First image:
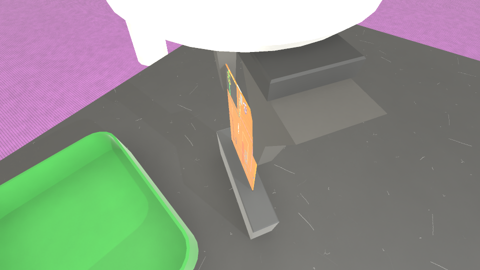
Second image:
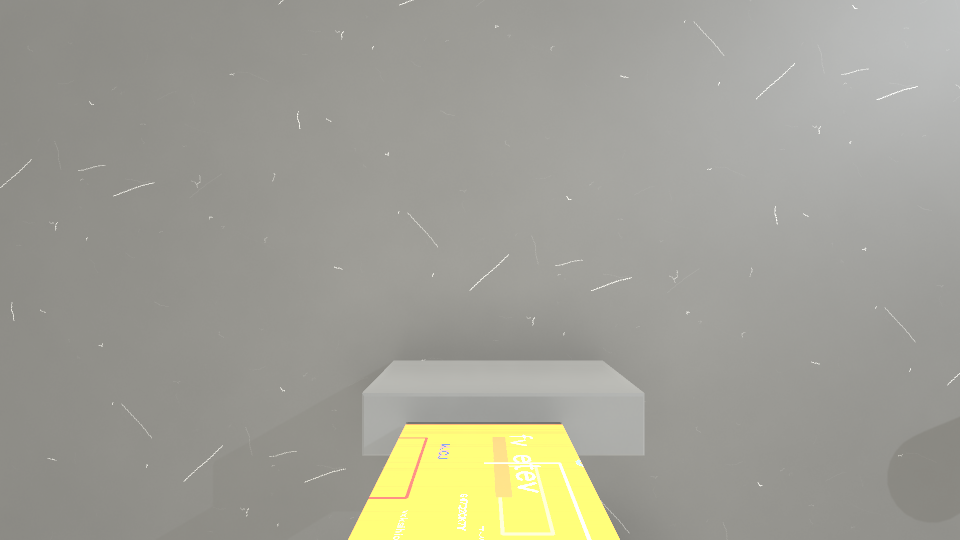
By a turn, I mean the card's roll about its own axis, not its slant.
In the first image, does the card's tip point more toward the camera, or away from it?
Away
